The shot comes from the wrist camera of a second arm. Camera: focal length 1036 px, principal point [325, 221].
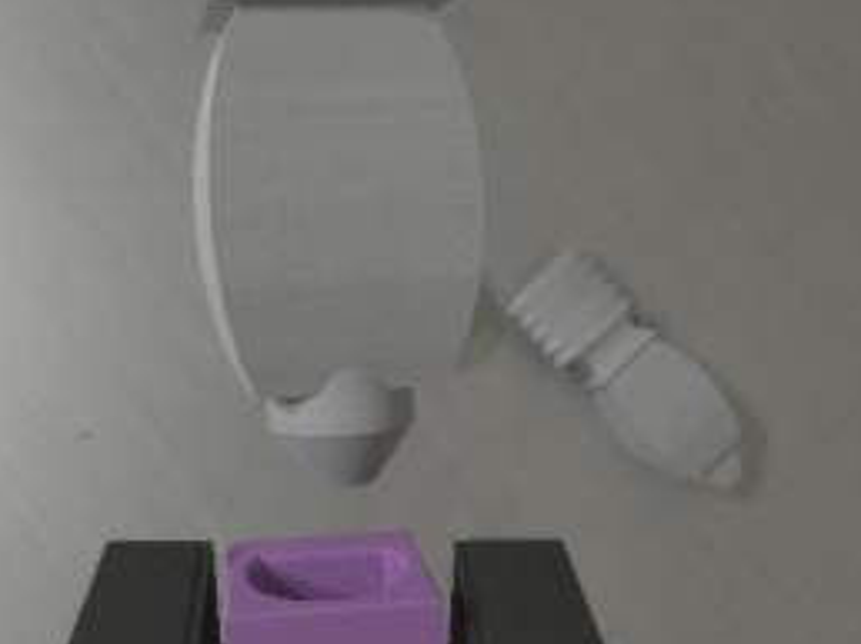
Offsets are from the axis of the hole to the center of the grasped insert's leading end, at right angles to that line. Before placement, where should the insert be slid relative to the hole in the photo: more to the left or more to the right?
It should be slid more to the left.

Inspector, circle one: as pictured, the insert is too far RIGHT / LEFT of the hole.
Right

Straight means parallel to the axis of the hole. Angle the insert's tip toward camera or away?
away

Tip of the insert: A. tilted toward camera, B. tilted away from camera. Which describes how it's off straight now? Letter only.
A

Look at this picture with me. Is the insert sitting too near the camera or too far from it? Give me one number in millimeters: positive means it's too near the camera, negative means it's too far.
-2.5 mm

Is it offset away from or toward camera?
Away
